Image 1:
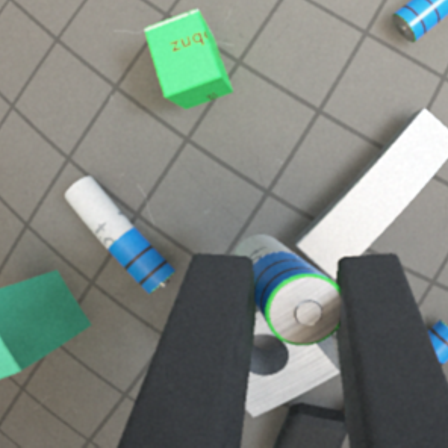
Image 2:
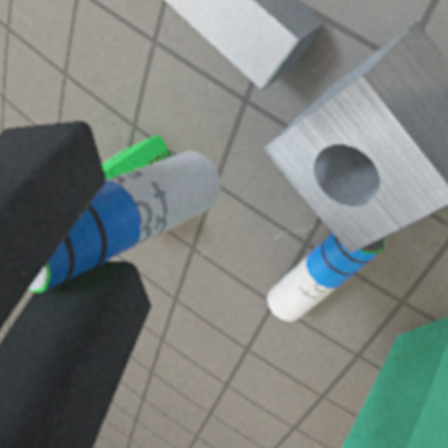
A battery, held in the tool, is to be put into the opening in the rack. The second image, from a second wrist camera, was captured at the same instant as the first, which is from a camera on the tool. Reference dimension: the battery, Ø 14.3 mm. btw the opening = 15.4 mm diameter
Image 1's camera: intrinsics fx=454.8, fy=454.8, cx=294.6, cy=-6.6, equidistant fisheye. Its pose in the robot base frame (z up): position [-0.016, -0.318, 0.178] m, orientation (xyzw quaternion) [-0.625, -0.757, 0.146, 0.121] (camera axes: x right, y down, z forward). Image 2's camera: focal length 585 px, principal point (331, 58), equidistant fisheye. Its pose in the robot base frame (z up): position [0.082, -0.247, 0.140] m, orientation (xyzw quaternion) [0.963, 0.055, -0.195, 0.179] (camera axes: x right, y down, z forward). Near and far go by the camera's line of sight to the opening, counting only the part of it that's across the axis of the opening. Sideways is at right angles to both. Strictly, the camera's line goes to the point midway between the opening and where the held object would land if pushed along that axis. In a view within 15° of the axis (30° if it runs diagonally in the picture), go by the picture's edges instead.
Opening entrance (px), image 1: (263, 355)
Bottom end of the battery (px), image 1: (259, 258)
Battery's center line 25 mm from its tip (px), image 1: (277, 279)
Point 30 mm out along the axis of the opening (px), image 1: (255, 399)
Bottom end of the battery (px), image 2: (196, 181)
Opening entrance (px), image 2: (346, 176)
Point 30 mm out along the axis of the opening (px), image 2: (281, 258)
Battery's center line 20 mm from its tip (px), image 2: (138, 206)
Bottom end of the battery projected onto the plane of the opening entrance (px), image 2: (216, 164)
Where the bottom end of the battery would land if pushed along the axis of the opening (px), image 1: (261, 253)
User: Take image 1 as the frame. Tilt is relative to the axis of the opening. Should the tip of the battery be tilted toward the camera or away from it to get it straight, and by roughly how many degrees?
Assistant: Toward the camera, 3°
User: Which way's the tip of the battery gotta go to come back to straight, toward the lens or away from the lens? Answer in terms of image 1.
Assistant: Toward
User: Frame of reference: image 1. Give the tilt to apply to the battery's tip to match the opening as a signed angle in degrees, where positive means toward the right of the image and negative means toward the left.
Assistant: +13°
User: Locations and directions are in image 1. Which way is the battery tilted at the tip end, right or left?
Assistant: Left
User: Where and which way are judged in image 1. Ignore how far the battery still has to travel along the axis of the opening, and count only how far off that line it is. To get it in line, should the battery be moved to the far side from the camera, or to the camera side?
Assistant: To the far side from the camera, 33 mm.
